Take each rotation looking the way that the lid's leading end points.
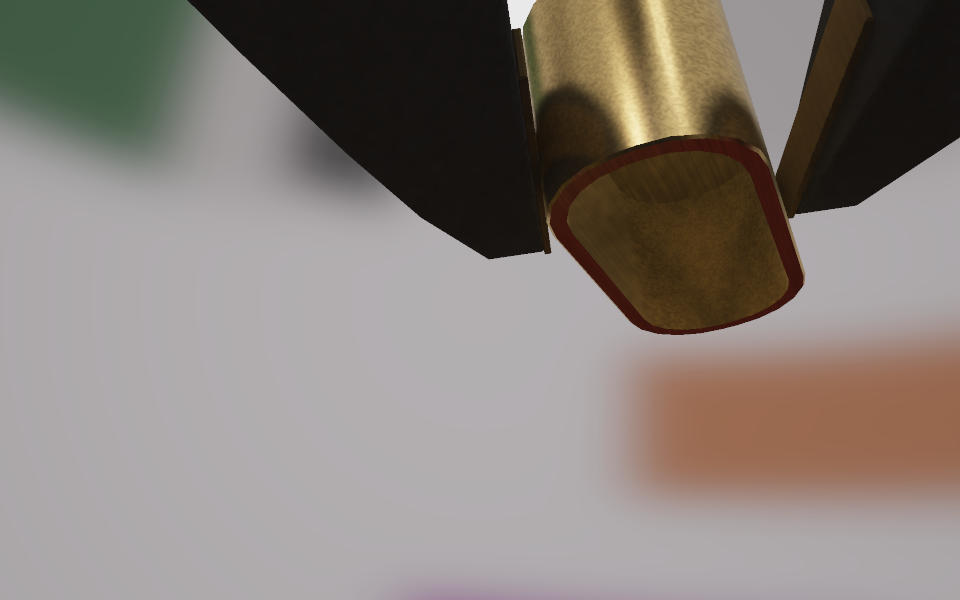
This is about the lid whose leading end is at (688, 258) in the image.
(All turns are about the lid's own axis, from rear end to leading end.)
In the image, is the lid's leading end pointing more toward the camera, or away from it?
Toward
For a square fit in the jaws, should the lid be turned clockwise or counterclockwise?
Counterclockwise
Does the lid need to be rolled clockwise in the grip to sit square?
No
